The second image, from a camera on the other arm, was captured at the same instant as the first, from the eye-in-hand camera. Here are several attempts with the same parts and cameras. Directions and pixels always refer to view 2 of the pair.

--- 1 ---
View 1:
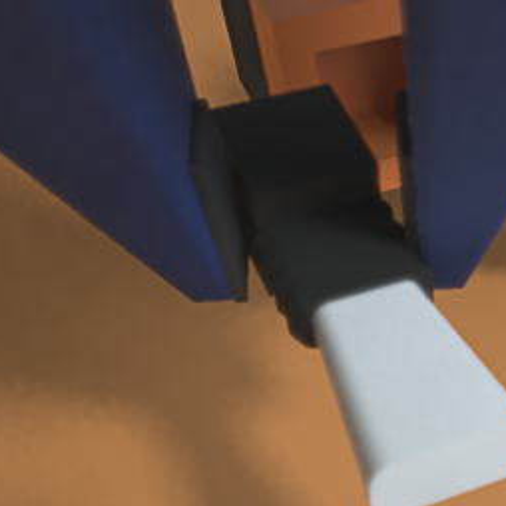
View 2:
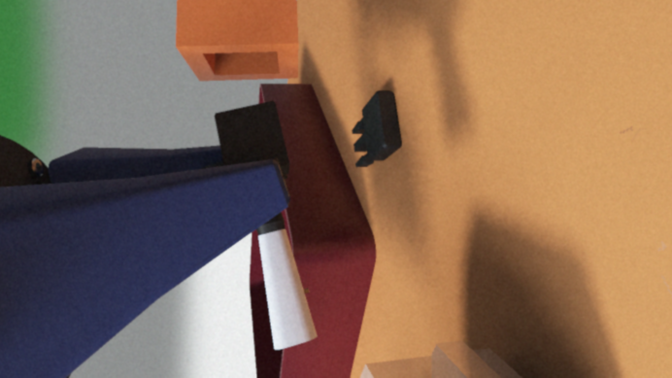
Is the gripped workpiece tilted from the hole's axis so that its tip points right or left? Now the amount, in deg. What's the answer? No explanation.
11° left
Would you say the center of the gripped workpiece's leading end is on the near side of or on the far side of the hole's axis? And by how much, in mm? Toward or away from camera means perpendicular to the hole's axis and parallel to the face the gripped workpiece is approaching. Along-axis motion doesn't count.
16.3 mm to the far side
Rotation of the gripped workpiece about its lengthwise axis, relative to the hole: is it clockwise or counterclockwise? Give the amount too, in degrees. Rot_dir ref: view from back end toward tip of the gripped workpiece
2° clockwise
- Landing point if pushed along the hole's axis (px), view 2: [246, 84]

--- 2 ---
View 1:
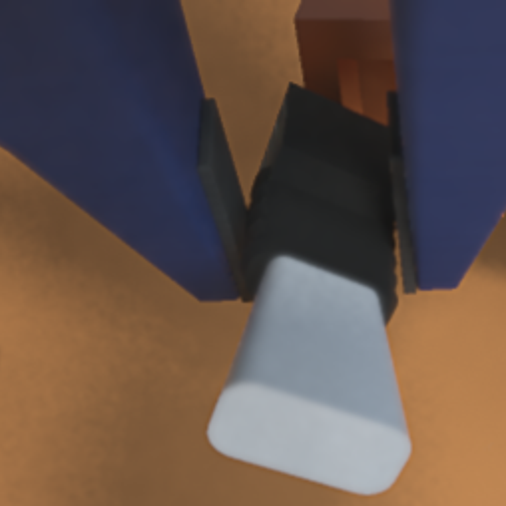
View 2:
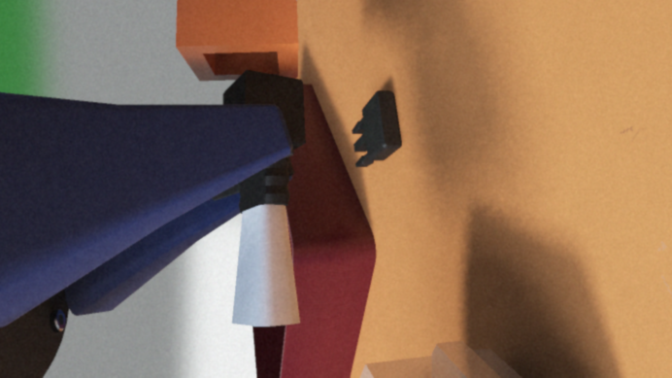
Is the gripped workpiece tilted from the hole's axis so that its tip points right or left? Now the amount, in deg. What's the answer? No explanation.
1° right
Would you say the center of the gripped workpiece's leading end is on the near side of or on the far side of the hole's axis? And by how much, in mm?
9.8 mm to the far side
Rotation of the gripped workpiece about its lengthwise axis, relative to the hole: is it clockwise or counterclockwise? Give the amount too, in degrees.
28° clockwise
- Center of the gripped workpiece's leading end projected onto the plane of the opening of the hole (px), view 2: [262, 76]

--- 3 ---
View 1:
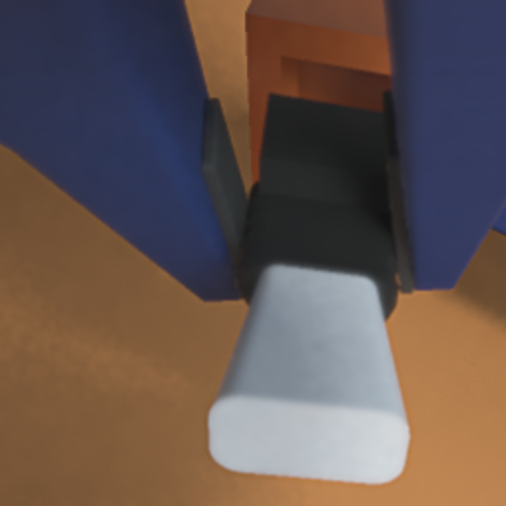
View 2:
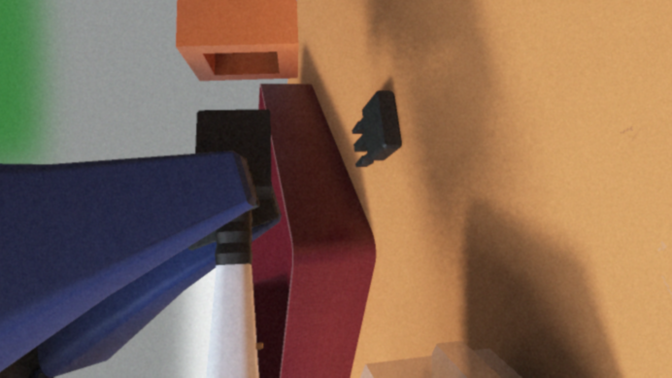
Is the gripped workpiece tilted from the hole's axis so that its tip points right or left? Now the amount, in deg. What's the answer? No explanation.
1° right
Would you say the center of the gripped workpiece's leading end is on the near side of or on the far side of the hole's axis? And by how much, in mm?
0.0 mm
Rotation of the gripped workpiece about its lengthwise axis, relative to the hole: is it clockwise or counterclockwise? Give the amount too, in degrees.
3° clockwise
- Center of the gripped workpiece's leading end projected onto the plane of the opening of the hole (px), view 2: [236, 64]

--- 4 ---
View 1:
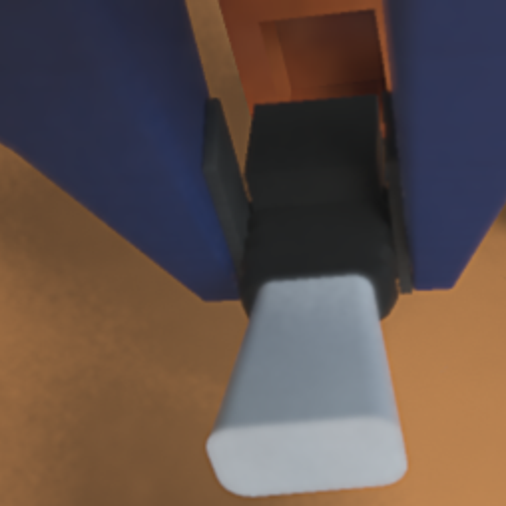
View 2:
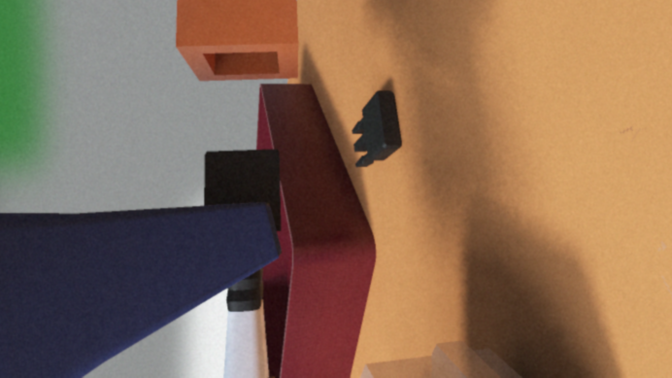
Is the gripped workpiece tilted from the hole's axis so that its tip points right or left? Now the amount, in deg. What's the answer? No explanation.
0°
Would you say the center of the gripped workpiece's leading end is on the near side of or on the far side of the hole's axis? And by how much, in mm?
0.1 mm to the near side
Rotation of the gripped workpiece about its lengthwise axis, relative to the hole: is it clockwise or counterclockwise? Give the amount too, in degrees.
2° clockwise
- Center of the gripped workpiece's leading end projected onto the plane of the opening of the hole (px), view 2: [244, 64]

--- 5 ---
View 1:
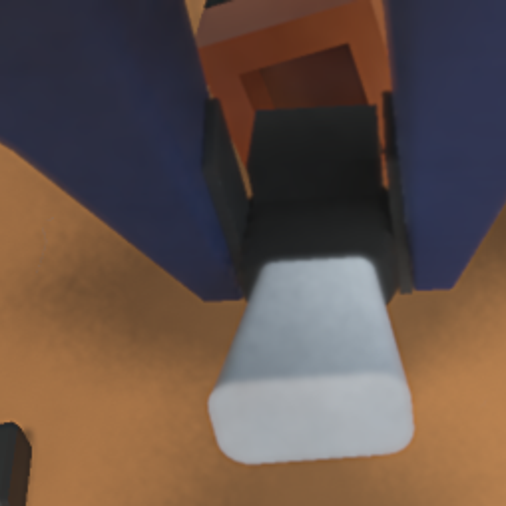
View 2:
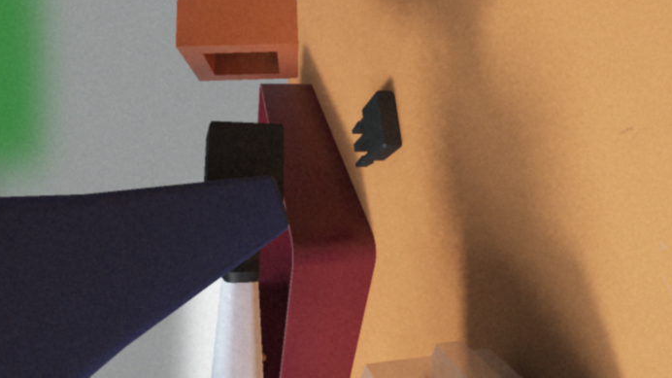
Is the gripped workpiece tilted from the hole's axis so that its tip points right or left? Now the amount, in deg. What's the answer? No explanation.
2° right
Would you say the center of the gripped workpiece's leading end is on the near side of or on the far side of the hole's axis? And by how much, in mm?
1.9 mm to the near side
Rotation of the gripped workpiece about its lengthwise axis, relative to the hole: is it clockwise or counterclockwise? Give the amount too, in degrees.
13° clockwise
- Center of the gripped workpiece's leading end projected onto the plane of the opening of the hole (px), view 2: [242, 61]
